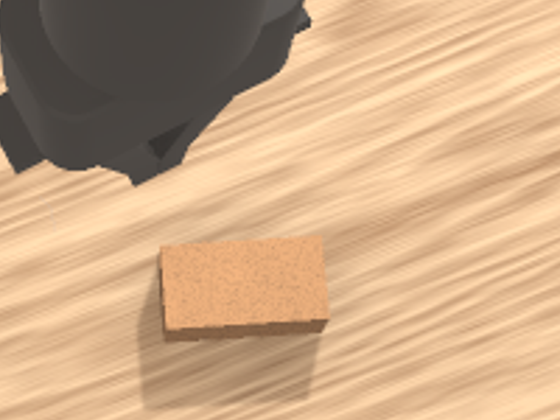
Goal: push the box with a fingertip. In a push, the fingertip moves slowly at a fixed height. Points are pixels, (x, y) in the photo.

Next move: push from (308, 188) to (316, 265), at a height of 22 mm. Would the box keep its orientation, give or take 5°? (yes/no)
no

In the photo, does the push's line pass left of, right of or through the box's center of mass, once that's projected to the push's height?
Right of it

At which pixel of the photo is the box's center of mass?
(241, 289)
